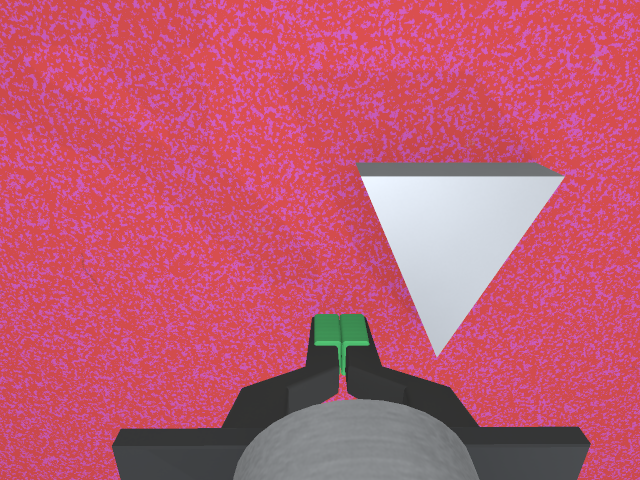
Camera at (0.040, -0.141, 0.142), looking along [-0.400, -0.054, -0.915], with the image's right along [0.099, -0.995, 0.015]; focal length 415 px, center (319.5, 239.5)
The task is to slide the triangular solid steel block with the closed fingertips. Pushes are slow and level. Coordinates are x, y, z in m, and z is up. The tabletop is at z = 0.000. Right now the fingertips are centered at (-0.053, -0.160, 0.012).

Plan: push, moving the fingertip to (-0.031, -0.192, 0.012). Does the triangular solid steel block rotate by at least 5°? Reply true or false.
true
